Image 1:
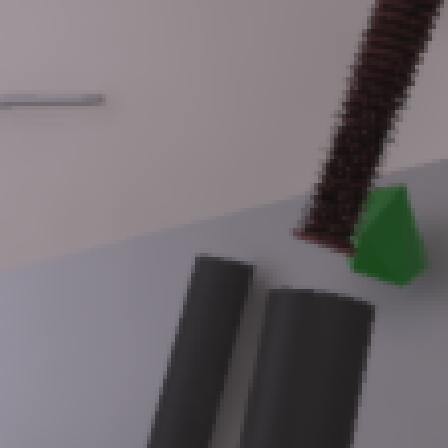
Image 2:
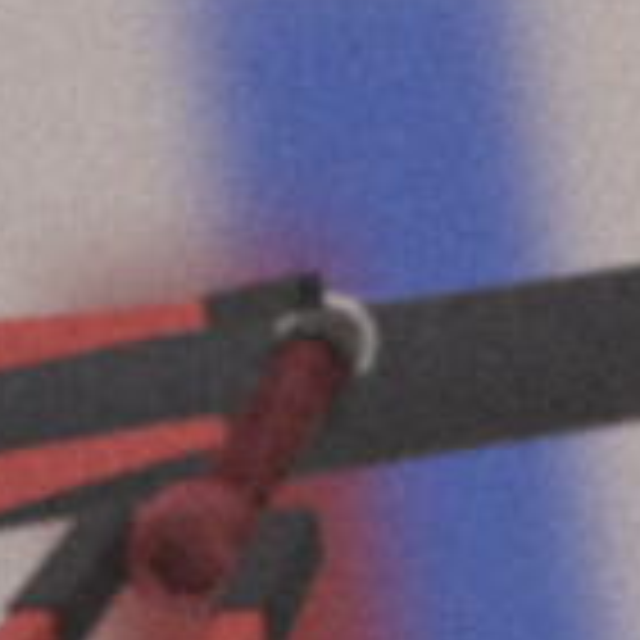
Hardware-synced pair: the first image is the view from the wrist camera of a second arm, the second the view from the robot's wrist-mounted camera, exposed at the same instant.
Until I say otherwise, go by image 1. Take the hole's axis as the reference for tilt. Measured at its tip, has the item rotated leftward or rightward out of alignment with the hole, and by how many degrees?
Leftward, 9°
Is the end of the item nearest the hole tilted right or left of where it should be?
left
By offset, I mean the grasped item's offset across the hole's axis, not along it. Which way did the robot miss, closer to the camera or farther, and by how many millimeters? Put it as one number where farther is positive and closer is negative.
+1.2 mm
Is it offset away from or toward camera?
Away
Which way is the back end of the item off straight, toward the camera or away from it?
Toward the camera, by 15°.
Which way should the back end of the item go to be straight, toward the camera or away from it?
Away from the camera, by 15°.
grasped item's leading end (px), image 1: (323, 245)
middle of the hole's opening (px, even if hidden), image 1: (322, 300)
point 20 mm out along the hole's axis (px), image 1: (345, 166)
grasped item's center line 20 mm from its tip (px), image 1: (369, 114)
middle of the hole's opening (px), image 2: (308, 372)
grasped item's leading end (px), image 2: (307, 369)
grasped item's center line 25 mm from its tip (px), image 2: (264, 438)
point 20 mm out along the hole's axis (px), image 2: (296, 390)
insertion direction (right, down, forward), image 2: [-0.14, -0.03, 0.99]
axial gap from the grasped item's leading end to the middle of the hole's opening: 8.2 mm
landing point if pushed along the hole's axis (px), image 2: (311, 362)
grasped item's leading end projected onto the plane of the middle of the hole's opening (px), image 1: (314, 301)
